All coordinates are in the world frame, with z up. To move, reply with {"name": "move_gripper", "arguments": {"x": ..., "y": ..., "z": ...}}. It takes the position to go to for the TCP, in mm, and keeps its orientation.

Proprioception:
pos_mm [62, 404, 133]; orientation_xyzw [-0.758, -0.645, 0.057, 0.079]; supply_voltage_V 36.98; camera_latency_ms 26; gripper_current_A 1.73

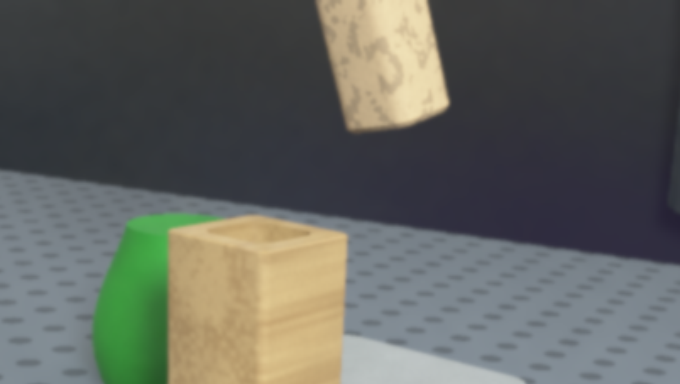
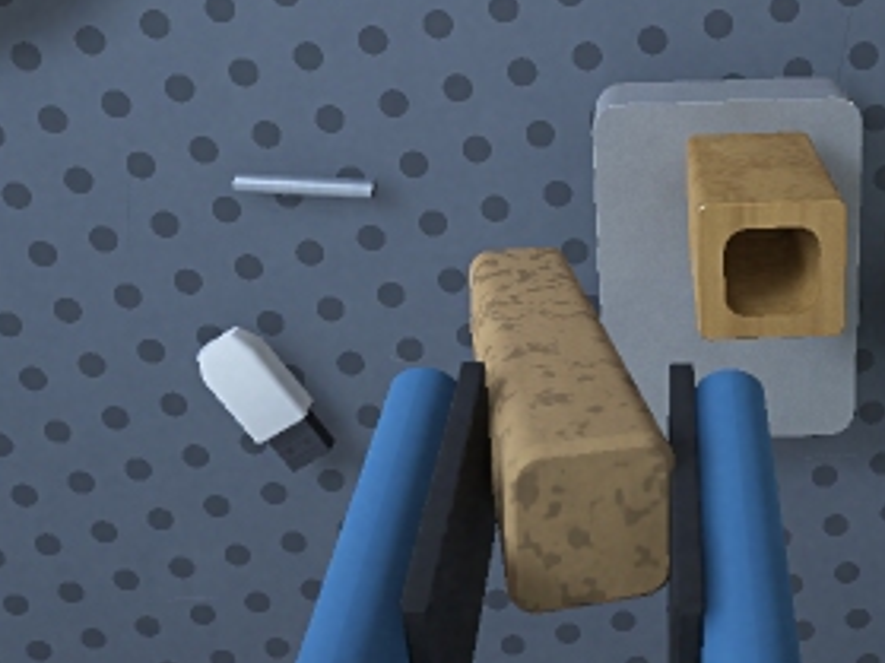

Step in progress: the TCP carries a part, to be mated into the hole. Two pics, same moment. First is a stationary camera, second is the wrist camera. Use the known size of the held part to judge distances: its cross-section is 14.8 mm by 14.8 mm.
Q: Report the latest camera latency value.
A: 26 ms

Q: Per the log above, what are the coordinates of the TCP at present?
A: [62, 404, 133]

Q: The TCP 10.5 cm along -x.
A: {"name": "move_gripper", "arguments": {"x": -43, "y": 404, "z": 133}}
